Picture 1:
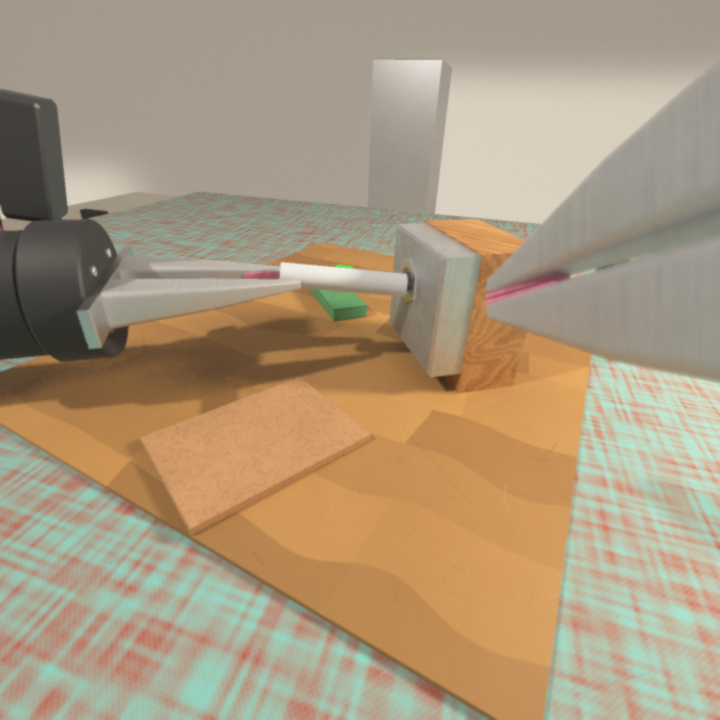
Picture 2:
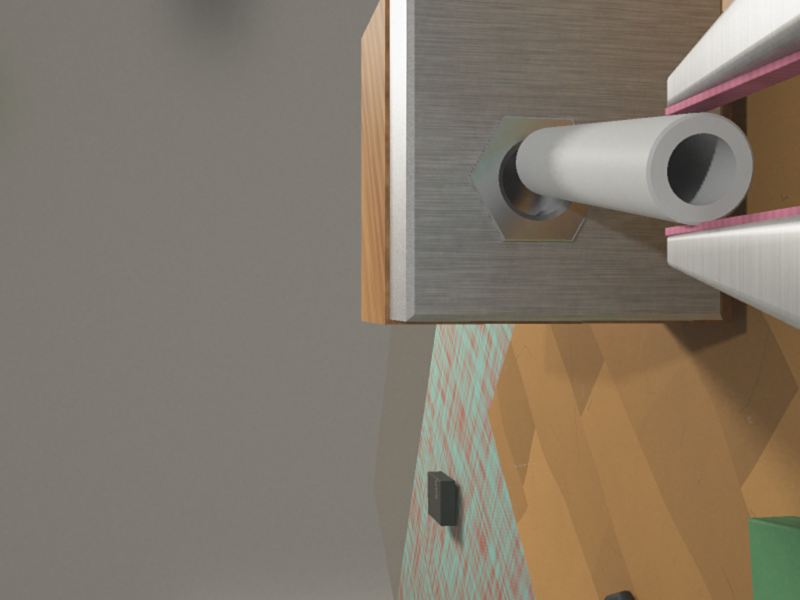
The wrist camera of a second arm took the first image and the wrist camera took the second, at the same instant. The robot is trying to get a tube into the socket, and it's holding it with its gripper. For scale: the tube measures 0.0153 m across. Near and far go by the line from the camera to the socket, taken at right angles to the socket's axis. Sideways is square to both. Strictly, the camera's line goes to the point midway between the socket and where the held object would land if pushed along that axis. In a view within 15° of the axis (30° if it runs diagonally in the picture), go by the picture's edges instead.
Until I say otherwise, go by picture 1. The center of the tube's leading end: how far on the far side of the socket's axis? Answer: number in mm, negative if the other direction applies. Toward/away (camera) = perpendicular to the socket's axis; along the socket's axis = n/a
-3

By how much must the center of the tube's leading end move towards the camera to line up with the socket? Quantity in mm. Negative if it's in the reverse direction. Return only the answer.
-3

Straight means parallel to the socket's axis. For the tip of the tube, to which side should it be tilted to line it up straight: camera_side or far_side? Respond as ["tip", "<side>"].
["tip", "far_side"]

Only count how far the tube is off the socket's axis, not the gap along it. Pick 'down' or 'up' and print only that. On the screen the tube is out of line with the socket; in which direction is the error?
down

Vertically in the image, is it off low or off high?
Low

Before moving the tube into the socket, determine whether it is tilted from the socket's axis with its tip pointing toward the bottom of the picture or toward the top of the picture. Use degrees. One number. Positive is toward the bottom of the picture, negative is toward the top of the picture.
8

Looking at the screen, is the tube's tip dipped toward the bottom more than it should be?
Yes
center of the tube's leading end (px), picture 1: x=404, y=285
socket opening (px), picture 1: x=406, y=281
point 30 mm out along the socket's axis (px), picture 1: x=364, y=283
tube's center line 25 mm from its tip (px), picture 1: x=367, y=282
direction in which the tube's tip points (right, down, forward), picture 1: [0.99, 0.06, 0.14]
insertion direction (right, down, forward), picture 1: [0.97, -0.11, 0.24]
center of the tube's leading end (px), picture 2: x=549, y=161
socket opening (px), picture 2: x=538, y=179
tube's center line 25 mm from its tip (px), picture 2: x=580, y=163
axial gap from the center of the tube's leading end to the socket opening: 3 mm
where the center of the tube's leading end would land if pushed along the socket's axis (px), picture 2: x=545, y=163
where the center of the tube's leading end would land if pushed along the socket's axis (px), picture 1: x=408, y=285
